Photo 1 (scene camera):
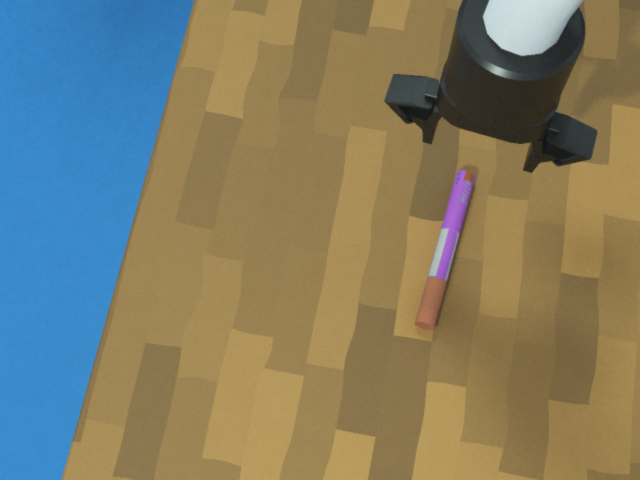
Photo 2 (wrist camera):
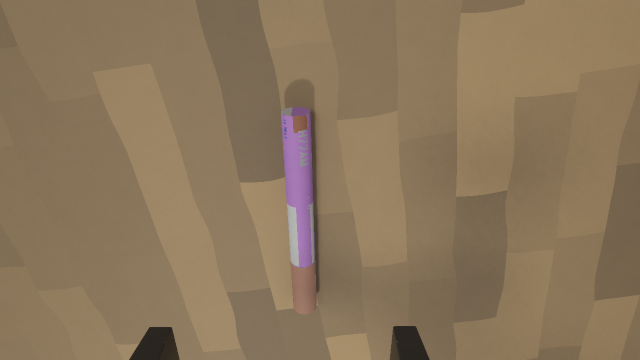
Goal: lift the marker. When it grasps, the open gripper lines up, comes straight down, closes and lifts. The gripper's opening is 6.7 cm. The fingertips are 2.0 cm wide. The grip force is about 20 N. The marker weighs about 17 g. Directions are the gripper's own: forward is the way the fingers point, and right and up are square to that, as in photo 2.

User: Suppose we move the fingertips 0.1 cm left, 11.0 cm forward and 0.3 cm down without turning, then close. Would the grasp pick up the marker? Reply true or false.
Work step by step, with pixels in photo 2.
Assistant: Open fingertips: [238, 189] and [358, 189]
Their height above the table: 2.1 cm
Way in: clear.
Between the pads: nothing. They close 0.5 cm short of it.
Answer: false

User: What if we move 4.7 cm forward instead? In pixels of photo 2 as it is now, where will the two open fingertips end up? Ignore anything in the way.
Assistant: [213, 255] and [373, 255]

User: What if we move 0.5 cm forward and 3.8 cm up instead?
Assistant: [161, 241] and [397, 241]

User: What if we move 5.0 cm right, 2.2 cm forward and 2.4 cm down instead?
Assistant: [334, 346] and [508, 345]

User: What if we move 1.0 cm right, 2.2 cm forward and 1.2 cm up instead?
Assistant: [219, 275] and [411, 274]

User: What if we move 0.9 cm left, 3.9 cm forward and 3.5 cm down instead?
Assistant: [197, 331] and [349, 330]
